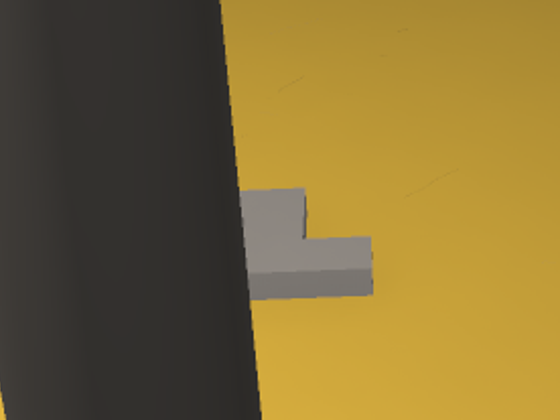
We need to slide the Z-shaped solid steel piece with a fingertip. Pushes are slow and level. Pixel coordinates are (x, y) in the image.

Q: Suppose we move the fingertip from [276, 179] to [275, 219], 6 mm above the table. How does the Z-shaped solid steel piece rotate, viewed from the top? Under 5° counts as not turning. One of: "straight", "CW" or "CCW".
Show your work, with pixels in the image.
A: In the image, it goes mostly down.
The center of mass is at [274, 241].
The push's line passes through the center of mass.
Pushing down, through the center of mass, slides it with almost no turn.
Answer: straight
